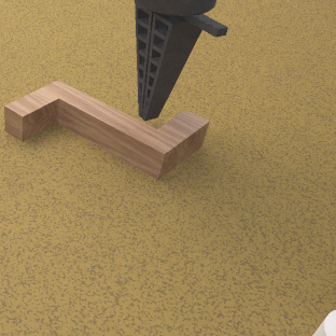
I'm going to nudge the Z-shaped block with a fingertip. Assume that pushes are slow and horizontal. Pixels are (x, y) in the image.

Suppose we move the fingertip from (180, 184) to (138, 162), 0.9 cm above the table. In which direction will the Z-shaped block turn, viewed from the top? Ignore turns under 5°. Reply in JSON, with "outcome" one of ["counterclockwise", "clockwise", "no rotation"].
{"outcome": "no rotation"}
